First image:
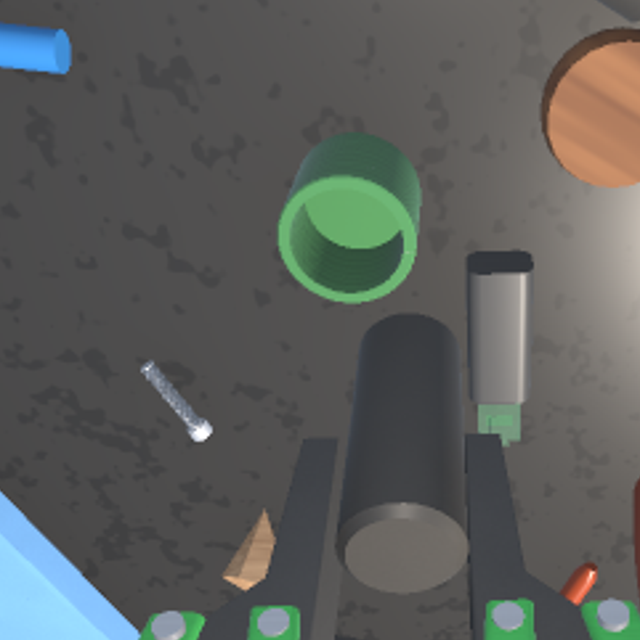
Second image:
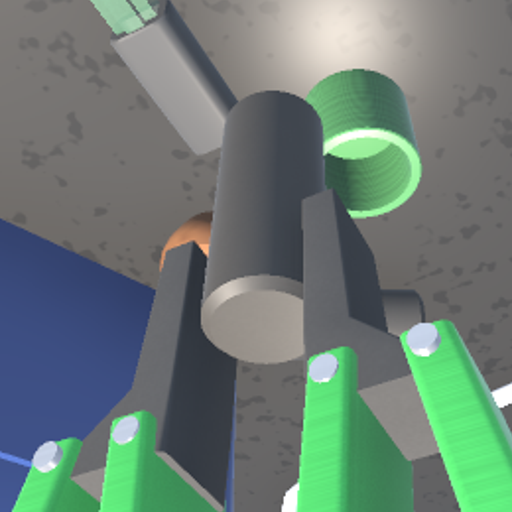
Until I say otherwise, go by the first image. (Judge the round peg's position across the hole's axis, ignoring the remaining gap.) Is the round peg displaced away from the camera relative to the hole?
Yes
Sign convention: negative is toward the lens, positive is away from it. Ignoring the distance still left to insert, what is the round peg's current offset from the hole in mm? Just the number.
23
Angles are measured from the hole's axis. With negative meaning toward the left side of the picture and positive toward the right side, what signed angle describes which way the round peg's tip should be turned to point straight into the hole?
+1.8°
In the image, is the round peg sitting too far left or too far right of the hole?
Right
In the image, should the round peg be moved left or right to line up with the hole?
Left
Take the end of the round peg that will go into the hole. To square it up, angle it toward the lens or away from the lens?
Away from the lens
